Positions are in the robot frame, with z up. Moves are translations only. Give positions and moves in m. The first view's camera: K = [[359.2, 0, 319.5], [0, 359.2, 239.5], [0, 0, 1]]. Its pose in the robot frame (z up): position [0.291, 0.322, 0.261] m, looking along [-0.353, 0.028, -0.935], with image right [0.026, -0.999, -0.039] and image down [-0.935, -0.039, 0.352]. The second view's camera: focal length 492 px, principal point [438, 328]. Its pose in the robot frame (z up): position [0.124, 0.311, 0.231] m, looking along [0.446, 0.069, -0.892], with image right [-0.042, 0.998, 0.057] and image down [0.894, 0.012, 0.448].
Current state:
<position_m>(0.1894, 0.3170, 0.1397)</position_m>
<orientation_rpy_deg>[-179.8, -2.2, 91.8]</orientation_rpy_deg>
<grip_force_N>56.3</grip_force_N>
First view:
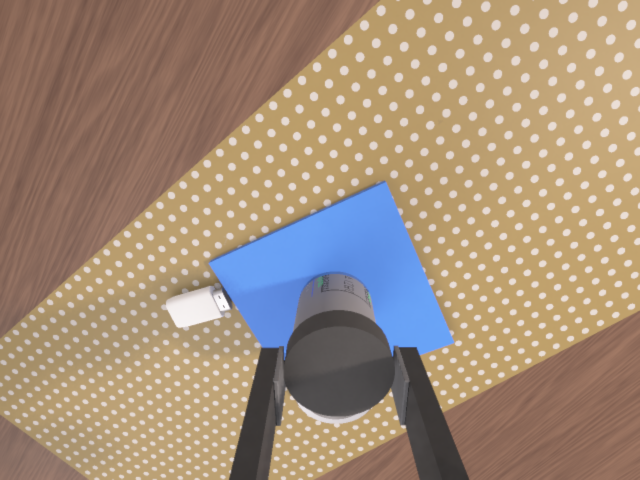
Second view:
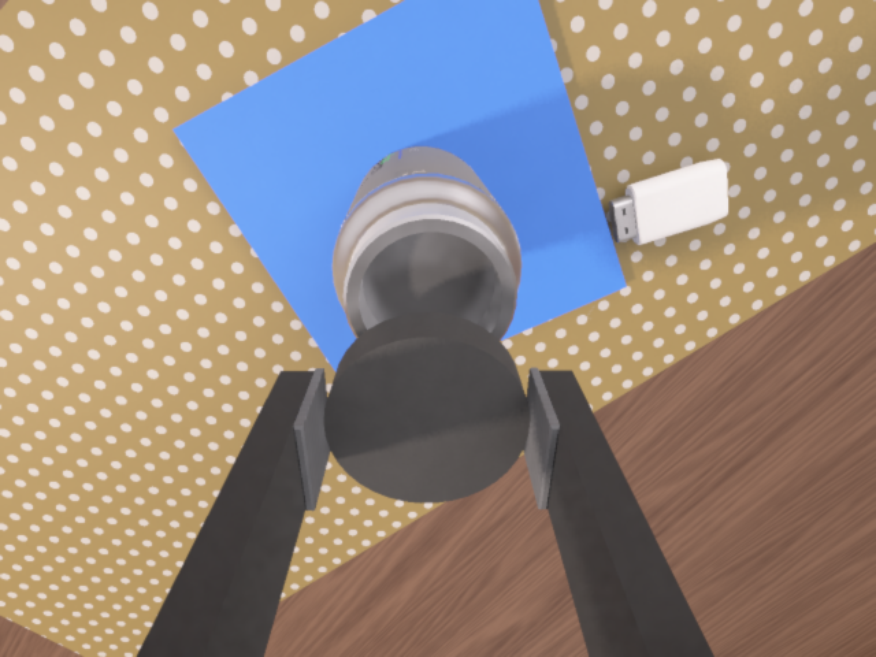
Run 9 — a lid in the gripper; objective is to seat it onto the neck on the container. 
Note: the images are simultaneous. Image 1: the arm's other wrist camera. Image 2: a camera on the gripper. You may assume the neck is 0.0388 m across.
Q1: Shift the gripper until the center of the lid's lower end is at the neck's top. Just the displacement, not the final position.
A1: (-0.0233, 0.0002, -0.0024)
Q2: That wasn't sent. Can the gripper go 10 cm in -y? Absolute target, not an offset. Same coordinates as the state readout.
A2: (0.1894, 0.2170, 0.1397)
